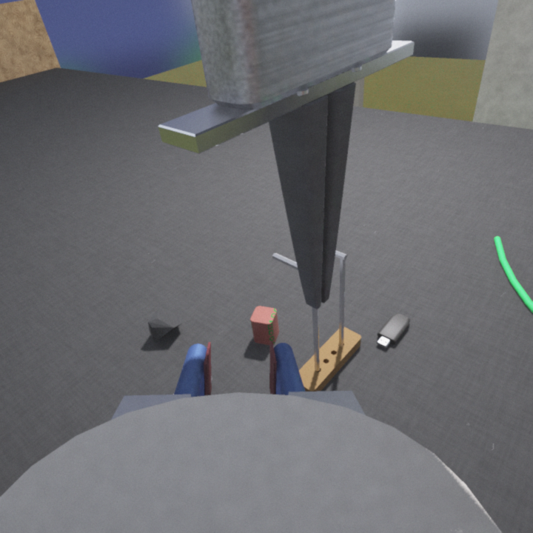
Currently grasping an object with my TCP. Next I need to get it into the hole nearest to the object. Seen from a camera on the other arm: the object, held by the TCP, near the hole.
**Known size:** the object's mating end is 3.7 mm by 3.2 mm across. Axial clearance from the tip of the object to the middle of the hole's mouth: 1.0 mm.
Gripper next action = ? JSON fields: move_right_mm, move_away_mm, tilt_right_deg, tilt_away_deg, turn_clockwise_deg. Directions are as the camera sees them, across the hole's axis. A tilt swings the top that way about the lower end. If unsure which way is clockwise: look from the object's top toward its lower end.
{"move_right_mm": 0.5, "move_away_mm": 0.5, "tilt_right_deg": 0, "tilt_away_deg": 0, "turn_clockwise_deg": -1}
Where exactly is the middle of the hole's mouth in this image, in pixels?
(318,369)
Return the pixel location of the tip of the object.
(317,369)
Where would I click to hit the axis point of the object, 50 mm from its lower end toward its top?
(315,316)
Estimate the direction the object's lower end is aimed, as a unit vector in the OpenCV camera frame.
[0.10, 0.78, 0.61]
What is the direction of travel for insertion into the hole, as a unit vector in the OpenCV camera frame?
[0.10, 0.78, 0.61]
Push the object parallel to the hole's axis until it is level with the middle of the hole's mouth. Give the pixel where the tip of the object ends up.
(317,370)
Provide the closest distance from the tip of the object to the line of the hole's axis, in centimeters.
0.07 cm
